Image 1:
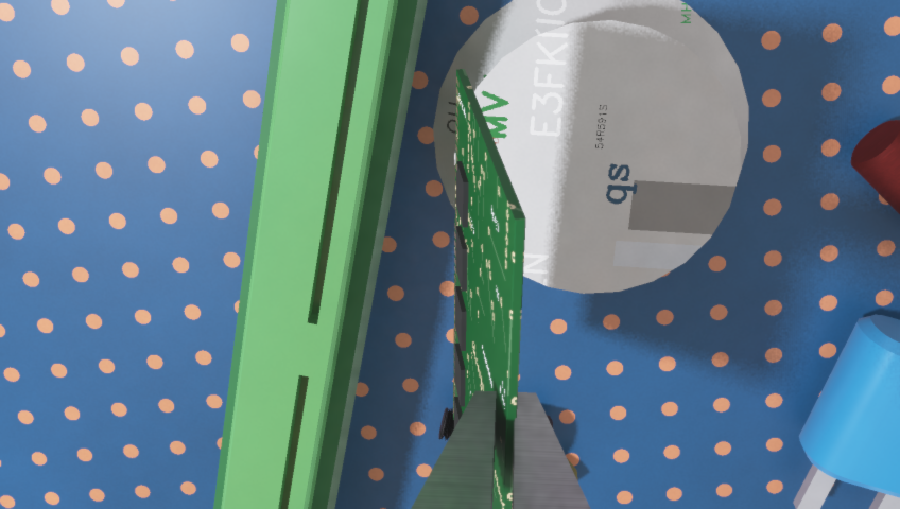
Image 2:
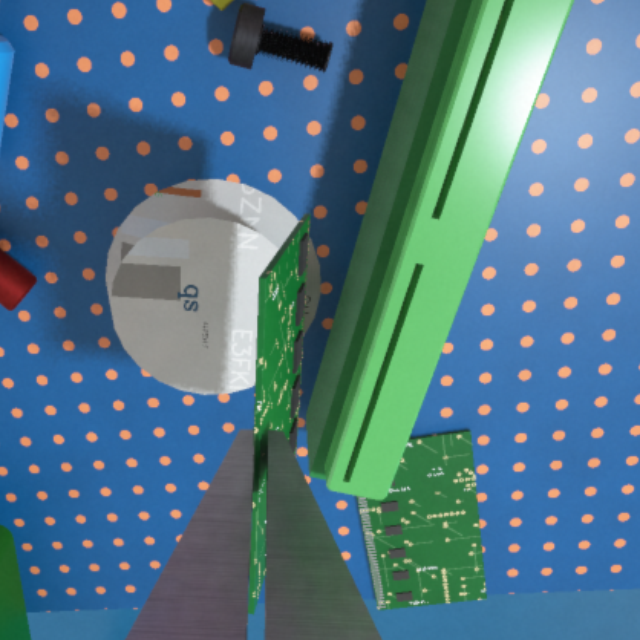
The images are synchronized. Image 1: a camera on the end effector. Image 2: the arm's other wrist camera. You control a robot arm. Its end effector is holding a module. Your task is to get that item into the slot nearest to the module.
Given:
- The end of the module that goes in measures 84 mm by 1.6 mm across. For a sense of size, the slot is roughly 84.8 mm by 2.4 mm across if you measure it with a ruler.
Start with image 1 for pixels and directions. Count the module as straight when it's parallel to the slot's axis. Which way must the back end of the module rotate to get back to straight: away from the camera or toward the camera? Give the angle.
Toward the camera, 3°
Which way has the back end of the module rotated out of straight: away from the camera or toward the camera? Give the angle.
Away from the camera, 3°
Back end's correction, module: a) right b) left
b
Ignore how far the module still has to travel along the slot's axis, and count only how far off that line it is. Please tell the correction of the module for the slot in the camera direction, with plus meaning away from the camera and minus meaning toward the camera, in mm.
-9 mm
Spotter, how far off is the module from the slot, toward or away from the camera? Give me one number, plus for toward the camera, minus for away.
-9 mm
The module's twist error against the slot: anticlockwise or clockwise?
The twist error is anticlockwise.
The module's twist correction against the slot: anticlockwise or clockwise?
The twist correction is clockwise.
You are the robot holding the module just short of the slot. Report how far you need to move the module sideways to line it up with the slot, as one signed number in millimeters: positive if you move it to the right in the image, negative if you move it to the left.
-32 mm
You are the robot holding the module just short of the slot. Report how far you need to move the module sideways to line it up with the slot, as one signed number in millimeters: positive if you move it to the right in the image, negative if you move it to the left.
-32 mm
